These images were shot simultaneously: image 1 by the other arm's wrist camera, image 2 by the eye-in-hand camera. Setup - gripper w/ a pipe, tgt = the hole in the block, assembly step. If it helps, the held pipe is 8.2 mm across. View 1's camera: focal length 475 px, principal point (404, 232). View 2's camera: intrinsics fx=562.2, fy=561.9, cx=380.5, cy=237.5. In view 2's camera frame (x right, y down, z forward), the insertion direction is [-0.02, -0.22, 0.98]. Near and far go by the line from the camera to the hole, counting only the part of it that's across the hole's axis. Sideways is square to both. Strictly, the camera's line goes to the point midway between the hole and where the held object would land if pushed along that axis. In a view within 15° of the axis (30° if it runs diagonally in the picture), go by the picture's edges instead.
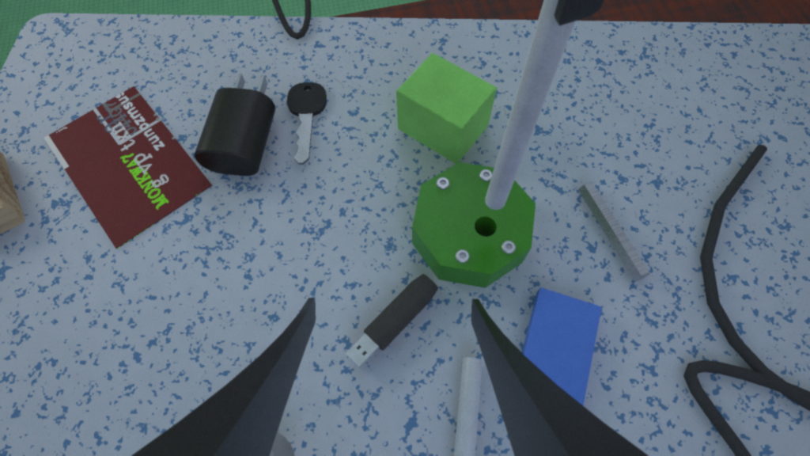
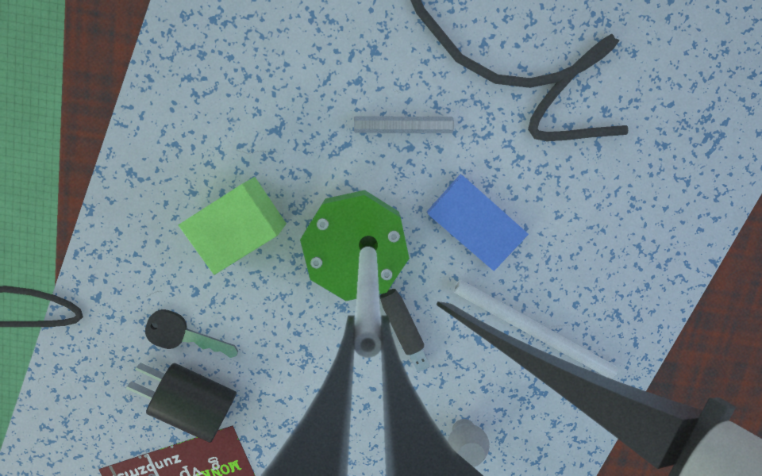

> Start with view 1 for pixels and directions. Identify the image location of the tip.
(495, 200)

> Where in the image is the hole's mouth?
(485, 226)

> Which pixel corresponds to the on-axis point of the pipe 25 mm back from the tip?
(506, 167)

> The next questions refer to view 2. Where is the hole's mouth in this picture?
(368, 245)

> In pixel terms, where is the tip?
(368, 255)

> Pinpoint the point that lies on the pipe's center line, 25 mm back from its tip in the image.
(368, 269)

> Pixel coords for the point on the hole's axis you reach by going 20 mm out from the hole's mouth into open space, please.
(368, 254)

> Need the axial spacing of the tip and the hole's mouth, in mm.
23.9

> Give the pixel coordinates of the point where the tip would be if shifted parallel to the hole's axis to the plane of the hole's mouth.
(368, 243)

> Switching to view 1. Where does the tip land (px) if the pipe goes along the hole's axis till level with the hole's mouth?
(486, 225)

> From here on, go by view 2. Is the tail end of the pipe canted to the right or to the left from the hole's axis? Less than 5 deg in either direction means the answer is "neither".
neither

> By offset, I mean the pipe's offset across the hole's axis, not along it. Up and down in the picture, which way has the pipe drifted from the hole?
Up

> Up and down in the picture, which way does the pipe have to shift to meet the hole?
Down

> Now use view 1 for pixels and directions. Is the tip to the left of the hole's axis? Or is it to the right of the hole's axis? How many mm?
0.5 mm right

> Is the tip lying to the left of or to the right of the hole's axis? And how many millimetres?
0.5 mm right
